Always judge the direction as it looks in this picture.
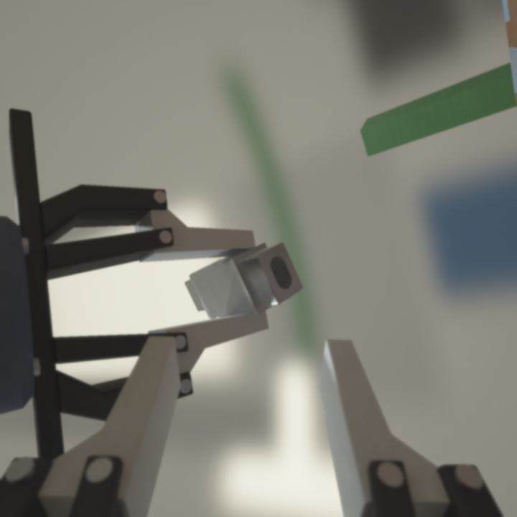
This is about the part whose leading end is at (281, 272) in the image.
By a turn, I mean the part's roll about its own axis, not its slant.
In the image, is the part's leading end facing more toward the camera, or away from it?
toward

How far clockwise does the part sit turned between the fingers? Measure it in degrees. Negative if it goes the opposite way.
-18.9
